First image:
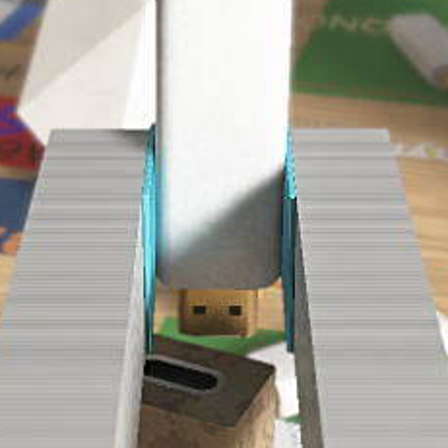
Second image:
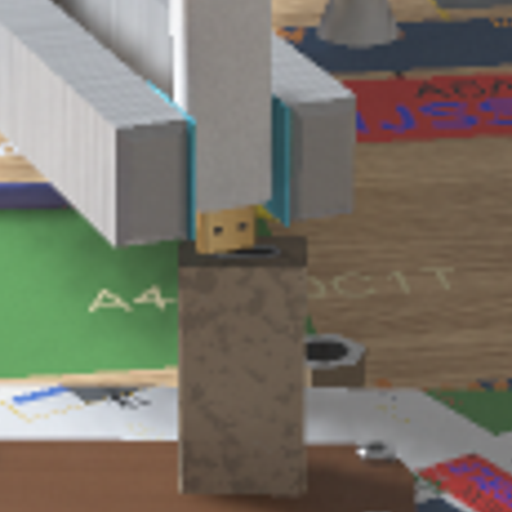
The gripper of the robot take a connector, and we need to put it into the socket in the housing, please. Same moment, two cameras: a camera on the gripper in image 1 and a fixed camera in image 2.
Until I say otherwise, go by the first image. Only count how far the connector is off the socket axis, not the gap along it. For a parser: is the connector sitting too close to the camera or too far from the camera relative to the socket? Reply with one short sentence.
It is too far from the camera.

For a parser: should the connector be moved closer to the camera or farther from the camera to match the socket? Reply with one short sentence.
It should be moved closer to the camera.

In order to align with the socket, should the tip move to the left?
yes

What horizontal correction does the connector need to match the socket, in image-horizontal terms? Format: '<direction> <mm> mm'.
left 4 mm

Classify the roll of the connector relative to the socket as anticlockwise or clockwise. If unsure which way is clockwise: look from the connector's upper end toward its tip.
anticlockwise

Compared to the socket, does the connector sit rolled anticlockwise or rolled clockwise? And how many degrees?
24° anticlockwise

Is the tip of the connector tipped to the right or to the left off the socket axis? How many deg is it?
1° left

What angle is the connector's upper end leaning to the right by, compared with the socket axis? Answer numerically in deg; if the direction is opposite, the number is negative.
1
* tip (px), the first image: (216, 331)
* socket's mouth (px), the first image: (177, 374)
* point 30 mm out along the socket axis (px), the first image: (175, 102)
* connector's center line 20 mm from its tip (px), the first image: (220, 157)
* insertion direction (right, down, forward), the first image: [0.00, 0.95, 0.33]
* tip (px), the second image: (226, 248)
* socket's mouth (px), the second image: (242, 251)
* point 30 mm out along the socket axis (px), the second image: (242, 43)
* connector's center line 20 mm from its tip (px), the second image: (223, 108)
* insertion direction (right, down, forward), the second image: [-0.02, 0.91, 0.42]
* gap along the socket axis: 3 mm
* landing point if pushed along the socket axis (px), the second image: (226, 265)
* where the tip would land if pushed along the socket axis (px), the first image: (216, 352)

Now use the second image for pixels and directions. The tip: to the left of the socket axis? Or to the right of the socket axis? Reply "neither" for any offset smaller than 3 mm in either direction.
neither

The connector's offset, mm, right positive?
-2 mm
